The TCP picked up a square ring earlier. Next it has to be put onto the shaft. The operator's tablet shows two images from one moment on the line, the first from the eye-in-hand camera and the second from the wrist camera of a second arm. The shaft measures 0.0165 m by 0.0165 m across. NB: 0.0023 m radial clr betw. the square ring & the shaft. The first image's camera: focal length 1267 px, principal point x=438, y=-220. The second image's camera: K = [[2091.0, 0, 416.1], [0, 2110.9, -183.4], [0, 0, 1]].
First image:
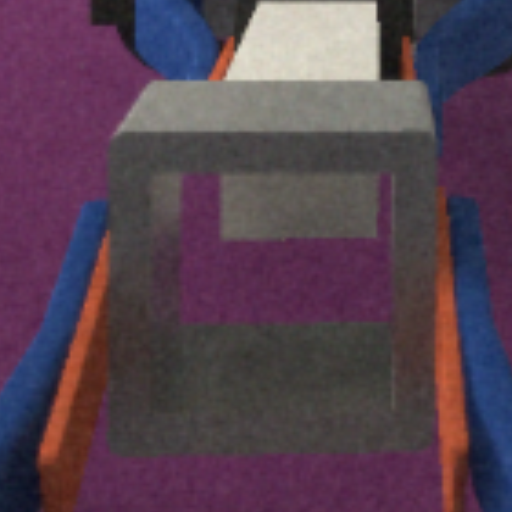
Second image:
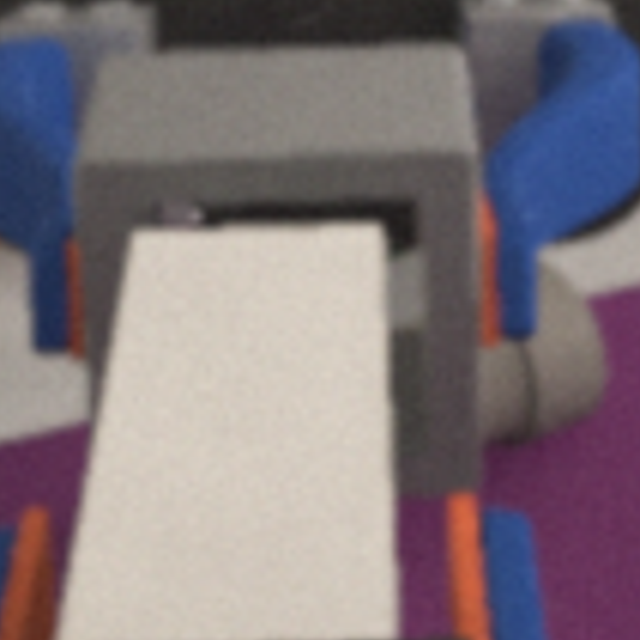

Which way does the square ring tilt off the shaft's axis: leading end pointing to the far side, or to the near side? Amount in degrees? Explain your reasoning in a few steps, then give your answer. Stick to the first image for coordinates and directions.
If it were straight, the square ring would be seen about 21° from end-on
It's seen about 21° from end-on
Its rear end leans 21 - 21 = 0°
=> 0°

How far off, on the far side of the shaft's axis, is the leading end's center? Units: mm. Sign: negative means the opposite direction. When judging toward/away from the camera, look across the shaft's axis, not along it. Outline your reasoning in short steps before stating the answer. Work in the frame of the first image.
The first image: leading end at x=286, y=219, shaft at x=300, y=161
The second image: leading end at x=281, y=333, shaft at x=262, y=337
Let g be the gap along the axis, d the offset away from the first image's camera, and s the offset to the right in the first image
s ≈ -0.4 mm
In the first image it looks 5.8 mm out along the axis: 0.31 g + 0.95 d = 5.8
In the second image it looks 0.3 mm out along the axis: 0.53 g - 0.82 d - 0.22 s = 0.3
Solving: g = 6.5 mm, d = 4.0 mm
=> 4.0

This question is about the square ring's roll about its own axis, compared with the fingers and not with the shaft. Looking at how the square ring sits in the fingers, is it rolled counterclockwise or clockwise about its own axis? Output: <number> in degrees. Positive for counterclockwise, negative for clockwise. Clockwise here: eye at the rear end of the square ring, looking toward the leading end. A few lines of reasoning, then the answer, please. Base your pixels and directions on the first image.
Across its leading end, its midline runs from x=143, y=220 to x=427, y=218
Square in the fingers, that would run from x=143, y=220 to x=427, y=218
So it's rolled about 0°
=> 0
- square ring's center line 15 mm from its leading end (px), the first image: x=274, y=282
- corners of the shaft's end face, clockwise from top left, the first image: x=222, y=84, x=379, y=83, x=377, y=237, x=221, y=239
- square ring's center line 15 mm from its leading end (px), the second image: x=287, y=229
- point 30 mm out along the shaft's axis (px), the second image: x=275, y=136
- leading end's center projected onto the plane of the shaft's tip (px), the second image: x=279, y=386
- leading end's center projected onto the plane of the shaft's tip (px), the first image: x=290, y=196

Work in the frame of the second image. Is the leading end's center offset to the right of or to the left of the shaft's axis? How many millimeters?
right, 1.3 mm

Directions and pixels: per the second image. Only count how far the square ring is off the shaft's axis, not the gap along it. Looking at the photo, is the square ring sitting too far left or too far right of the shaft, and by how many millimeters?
Too far right, 1.3 mm
